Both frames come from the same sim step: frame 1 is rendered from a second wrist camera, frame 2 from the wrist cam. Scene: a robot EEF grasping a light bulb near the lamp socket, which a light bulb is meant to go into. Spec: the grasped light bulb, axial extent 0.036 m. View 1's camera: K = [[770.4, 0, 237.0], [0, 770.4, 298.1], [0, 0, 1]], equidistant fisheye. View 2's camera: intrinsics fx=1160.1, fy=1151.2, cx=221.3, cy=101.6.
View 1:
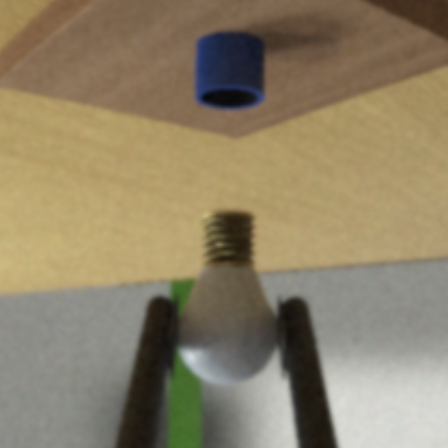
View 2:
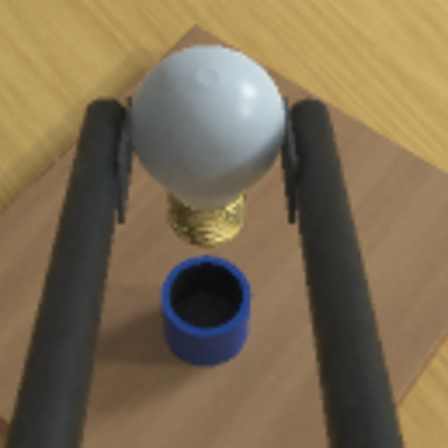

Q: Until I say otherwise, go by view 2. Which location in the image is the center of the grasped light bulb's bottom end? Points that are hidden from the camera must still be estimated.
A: (206, 216)
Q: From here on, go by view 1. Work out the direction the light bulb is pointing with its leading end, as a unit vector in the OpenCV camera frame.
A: [0.01, -1.00, 0.09]
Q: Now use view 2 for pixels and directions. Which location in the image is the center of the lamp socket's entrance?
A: (206, 295)
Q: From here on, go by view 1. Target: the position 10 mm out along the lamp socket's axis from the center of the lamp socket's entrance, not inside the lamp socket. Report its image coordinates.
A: (229, 140)
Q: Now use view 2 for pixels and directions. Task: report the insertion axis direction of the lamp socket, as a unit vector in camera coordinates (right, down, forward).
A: [-0.02, 0.59, 0.81]
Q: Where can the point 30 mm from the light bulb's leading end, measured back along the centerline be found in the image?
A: (207, 103)
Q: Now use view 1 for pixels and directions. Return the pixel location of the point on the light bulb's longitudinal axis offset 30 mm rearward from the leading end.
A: (227, 354)
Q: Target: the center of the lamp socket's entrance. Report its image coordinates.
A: (229, 98)
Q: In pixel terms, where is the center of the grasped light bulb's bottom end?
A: (229, 215)
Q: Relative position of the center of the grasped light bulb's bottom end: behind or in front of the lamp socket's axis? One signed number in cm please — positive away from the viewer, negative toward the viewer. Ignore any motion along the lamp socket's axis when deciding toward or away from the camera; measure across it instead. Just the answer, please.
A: 0.01
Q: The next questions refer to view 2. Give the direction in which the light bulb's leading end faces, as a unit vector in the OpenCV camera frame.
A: [-0.02, 0.59, 0.81]
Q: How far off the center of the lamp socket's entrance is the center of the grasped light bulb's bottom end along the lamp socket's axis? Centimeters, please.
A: 2.67 cm
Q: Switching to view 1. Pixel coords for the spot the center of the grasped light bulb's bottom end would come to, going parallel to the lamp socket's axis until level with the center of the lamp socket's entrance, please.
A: (230, 98)
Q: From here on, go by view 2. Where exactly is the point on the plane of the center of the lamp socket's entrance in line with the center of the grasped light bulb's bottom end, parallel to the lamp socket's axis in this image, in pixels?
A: (205, 294)
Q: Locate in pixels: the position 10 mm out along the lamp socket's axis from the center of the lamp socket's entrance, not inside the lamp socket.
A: (206, 267)
